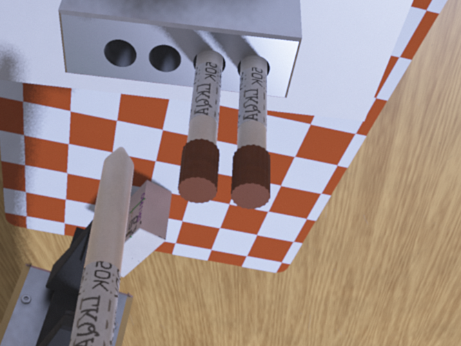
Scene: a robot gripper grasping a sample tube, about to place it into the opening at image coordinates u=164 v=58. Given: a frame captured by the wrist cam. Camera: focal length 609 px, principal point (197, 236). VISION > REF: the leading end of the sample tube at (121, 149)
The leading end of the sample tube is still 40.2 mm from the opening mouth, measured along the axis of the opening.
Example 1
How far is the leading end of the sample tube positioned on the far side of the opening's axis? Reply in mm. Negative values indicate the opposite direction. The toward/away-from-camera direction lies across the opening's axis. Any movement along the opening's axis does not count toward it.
4.6

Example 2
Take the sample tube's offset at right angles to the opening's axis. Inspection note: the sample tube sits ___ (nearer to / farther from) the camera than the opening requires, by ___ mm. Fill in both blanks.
Farther from, 4.6 mm
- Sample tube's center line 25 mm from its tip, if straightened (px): (107, 215)

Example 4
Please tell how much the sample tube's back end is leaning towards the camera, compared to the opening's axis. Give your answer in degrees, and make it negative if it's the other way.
10

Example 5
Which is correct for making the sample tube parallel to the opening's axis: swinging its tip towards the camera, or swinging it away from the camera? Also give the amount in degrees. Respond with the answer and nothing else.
10 deg towards

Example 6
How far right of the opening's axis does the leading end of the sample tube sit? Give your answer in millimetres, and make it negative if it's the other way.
-8.1

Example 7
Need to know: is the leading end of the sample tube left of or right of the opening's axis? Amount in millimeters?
8.1 mm left

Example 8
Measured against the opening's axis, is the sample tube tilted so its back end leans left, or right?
Right

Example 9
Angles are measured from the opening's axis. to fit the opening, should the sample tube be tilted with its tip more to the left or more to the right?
right
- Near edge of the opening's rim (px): (167, 45)
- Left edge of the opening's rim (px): (148, 55)
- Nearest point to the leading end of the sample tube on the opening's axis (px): (150, 144)
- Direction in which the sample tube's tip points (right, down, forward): [0.00, -0.69, 0.72]
